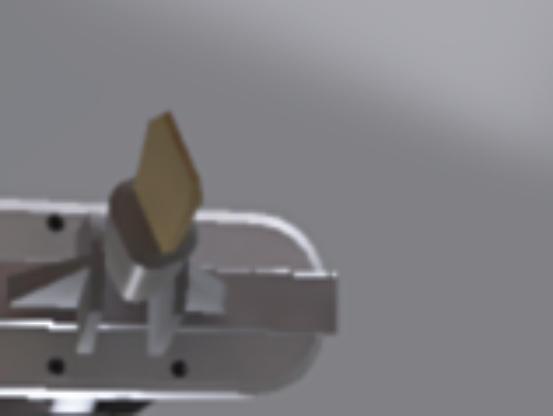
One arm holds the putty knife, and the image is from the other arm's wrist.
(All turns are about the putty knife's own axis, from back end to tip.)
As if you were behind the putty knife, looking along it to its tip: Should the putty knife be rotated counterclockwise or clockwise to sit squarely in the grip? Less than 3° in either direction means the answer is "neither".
Counterclockwise
